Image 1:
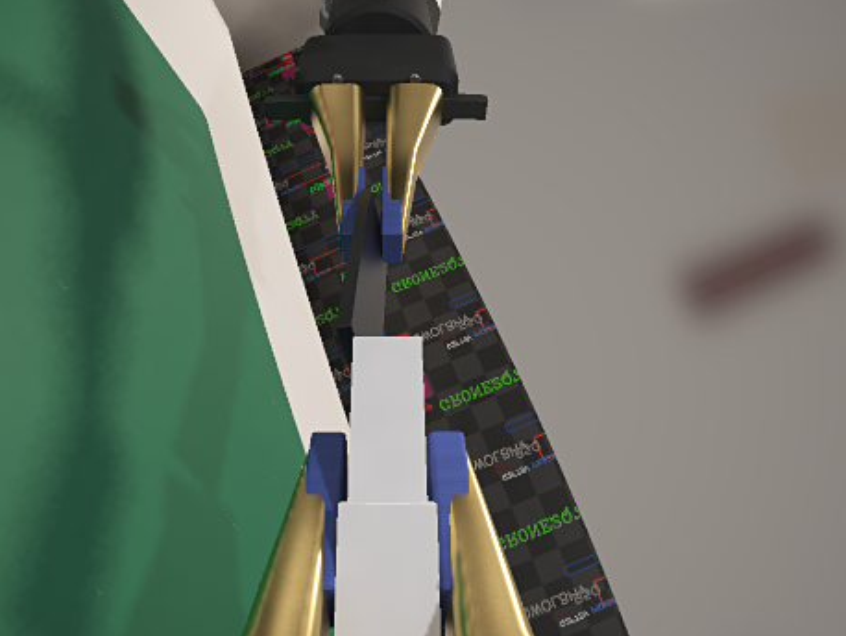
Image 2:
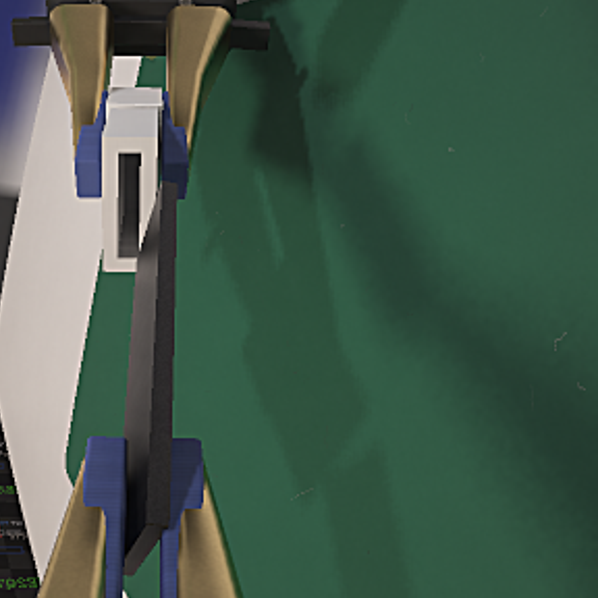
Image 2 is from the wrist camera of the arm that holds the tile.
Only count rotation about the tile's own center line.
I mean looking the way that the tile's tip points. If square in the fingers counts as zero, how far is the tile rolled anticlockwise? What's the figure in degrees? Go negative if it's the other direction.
-12
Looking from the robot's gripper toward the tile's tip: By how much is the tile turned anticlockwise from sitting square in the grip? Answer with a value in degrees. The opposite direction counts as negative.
-12
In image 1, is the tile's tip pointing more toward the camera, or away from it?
toward
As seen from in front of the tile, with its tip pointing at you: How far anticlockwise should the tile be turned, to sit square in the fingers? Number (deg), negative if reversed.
-12
